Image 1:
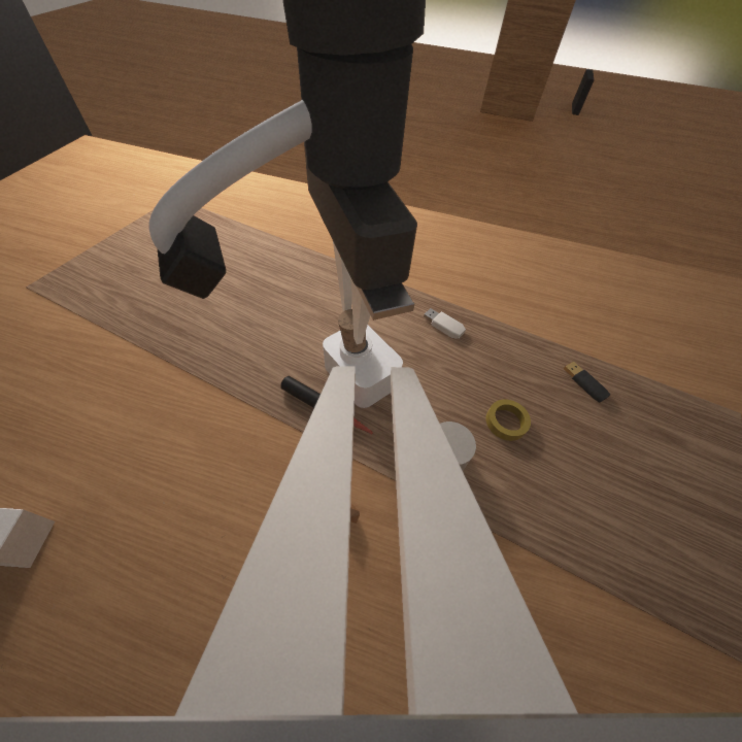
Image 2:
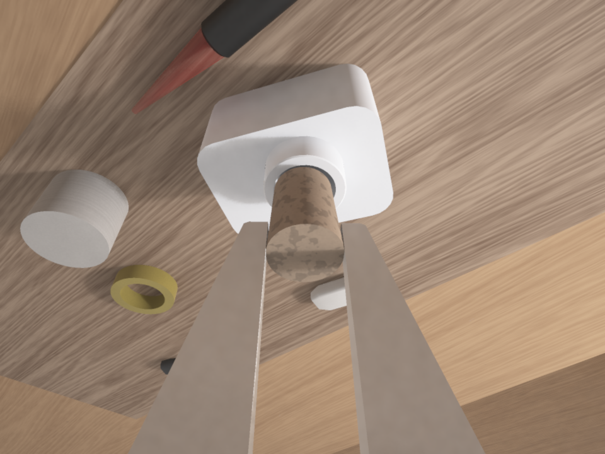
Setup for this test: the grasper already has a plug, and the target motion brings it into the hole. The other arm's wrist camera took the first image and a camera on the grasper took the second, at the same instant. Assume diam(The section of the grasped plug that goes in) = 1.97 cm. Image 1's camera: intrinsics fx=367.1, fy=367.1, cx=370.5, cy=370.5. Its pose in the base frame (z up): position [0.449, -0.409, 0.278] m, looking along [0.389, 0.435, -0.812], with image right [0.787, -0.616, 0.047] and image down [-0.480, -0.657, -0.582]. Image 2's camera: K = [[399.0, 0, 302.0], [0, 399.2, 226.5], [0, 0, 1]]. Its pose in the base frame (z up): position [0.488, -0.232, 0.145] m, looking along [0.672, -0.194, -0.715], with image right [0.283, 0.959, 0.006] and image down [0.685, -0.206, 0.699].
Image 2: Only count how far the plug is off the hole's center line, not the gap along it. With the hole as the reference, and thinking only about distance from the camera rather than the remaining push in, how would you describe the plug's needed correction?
Further from the camera
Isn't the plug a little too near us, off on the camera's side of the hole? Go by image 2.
Yes
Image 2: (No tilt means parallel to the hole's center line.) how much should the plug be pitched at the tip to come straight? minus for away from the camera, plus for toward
+6°
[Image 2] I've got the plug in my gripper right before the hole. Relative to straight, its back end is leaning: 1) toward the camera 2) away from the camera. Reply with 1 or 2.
1
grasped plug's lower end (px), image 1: [354, 343]
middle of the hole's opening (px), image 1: [355, 344]
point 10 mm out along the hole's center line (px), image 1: [356, 336]
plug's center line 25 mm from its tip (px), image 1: [352, 323]
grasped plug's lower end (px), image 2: [302, 192]
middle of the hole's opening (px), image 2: [304, 190]
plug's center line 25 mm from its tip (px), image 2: [304, 243]
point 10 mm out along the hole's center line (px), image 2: [305, 211]
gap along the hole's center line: 2.2 mm
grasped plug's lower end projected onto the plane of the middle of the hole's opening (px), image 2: [302, 187]
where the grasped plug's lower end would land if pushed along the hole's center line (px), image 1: [354, 345]
